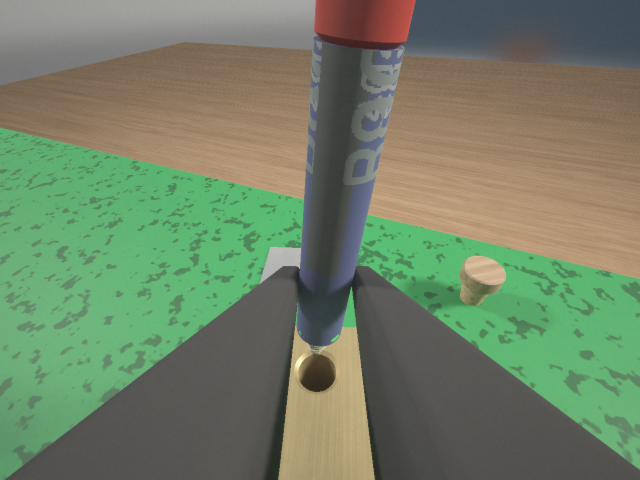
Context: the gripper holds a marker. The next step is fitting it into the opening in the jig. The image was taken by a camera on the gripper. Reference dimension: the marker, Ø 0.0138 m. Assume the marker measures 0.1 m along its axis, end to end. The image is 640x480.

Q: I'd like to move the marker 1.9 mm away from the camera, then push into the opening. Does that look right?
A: Not yet. Swing the marker's upper end 6° left, pivoting on its lower end. Then make that move, and guide it straight in.

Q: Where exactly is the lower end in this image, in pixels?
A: (315, 354)

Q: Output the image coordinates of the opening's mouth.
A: (317, 370)

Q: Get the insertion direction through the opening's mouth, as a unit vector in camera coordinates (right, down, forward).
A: [0.02, 0.75, 0.66]

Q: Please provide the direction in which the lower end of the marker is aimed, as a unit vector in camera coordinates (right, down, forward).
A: [-0.08, 0.76, 0.64]

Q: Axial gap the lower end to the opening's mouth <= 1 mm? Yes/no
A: no

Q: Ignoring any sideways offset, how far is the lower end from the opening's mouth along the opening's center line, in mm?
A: 15.5 mm

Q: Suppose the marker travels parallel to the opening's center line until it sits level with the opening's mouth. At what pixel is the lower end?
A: (316, 375)

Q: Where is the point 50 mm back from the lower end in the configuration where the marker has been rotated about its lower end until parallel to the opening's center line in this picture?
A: (308, 246)
